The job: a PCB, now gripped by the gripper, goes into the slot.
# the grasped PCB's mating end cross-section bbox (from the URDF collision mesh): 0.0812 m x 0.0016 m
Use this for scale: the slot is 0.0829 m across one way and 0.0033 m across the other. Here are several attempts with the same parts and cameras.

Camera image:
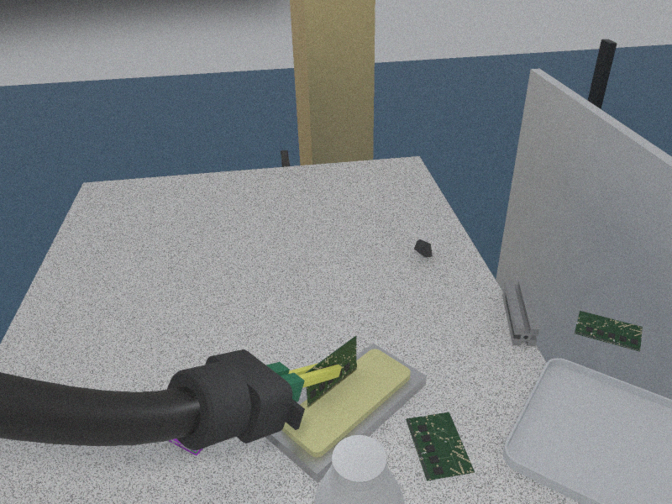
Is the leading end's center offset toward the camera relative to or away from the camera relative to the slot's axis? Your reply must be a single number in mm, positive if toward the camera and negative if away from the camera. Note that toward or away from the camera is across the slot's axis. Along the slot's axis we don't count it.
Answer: 0
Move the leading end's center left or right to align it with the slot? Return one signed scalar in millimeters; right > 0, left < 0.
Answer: 0
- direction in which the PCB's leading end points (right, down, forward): [0.03, 0.83, 0.55]

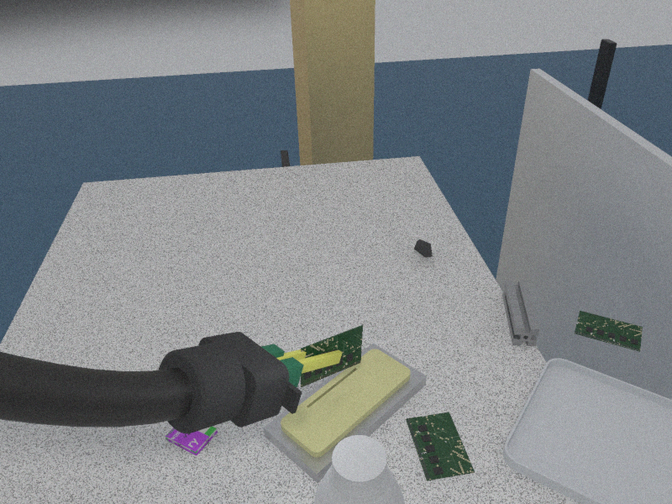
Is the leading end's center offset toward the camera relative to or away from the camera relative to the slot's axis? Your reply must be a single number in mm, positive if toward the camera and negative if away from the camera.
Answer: 11
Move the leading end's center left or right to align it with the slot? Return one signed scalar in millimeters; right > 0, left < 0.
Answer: 1
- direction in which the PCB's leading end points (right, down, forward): [-0.03, 0.89, 0.45]

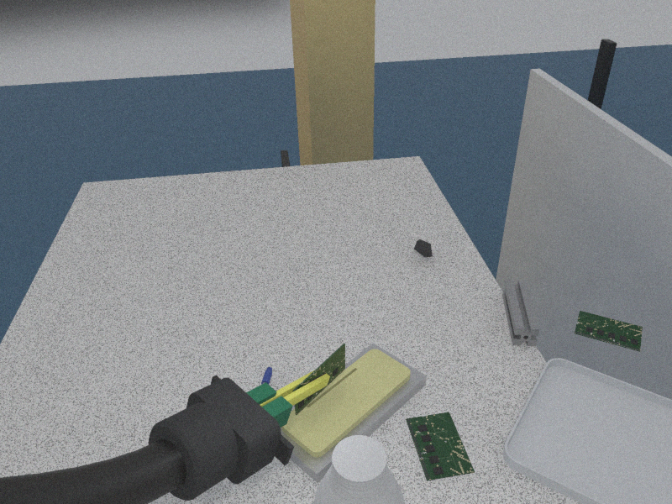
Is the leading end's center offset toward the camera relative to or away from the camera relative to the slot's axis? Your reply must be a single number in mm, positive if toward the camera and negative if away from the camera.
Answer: 13
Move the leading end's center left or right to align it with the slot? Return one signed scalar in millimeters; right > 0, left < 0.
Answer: 14
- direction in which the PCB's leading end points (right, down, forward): [0.01, 0.70, 0.72]

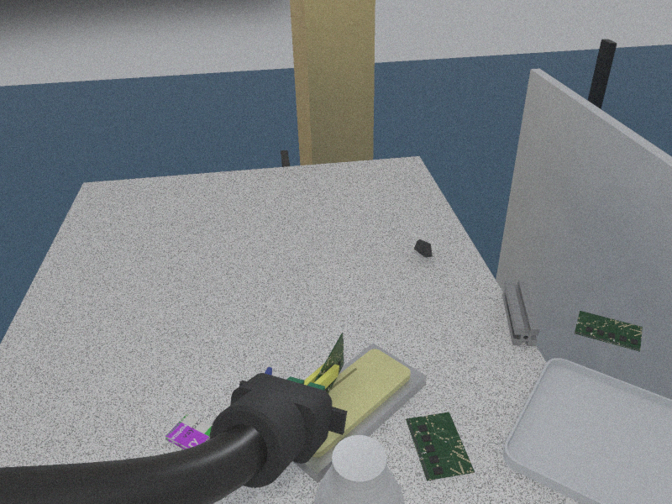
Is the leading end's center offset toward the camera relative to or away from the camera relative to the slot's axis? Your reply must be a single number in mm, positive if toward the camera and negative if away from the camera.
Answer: 2
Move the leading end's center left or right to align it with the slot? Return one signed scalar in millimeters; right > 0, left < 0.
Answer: 2
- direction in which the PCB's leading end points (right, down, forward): [0.02, 0.83, 0.56]

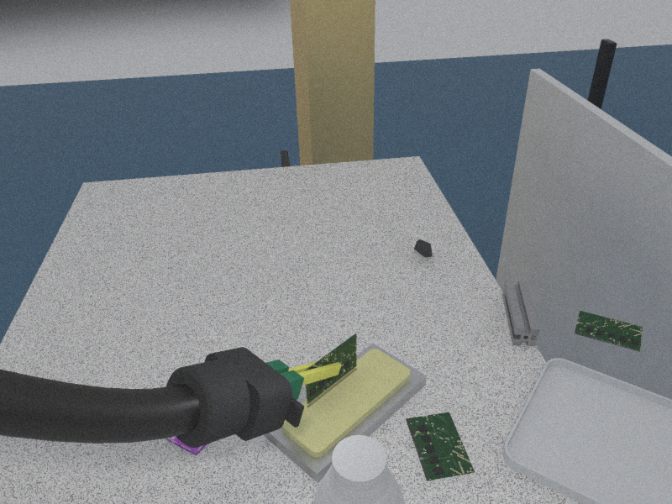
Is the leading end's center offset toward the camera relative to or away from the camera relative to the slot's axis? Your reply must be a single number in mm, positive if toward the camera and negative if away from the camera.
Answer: 0
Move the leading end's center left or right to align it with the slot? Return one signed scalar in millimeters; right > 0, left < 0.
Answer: 0
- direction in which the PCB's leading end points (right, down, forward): [0.02, 0.83, 0.56]

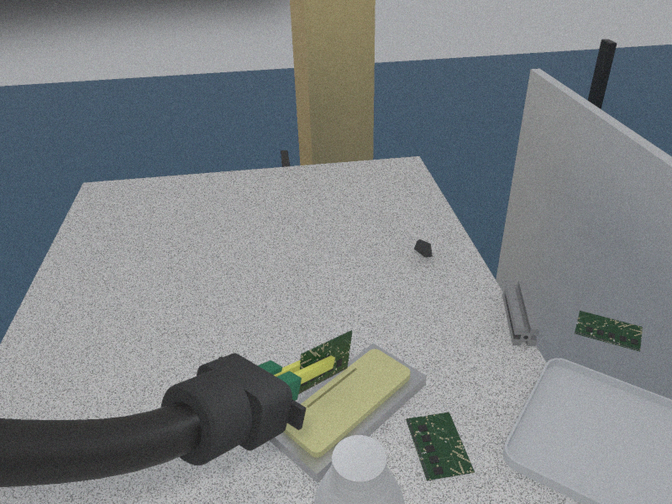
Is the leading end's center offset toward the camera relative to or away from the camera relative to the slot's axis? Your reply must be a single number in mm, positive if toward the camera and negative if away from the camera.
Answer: 10
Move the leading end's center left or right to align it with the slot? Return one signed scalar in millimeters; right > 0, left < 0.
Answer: 11
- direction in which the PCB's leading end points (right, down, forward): [-0.11, 0.92, 0.39]

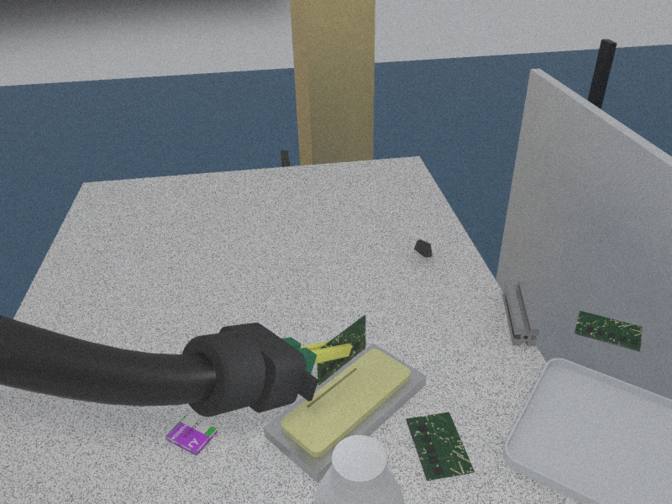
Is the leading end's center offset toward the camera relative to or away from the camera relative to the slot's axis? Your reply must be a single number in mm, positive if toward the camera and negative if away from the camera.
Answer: -12
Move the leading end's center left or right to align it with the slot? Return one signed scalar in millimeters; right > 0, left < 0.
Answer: -12
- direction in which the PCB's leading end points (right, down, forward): [0.02, 0.83, 0.56]
